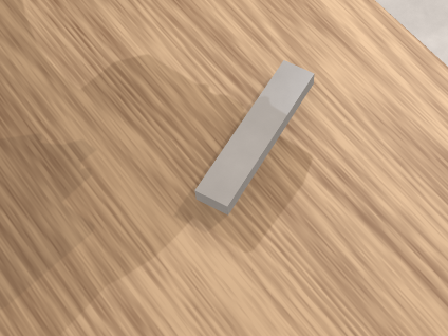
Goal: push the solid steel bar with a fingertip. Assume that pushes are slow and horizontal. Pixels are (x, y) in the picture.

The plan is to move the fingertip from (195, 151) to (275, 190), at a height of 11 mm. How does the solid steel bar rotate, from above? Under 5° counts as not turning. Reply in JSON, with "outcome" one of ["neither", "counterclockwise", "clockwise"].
{"outcome": "counterclockwise"}
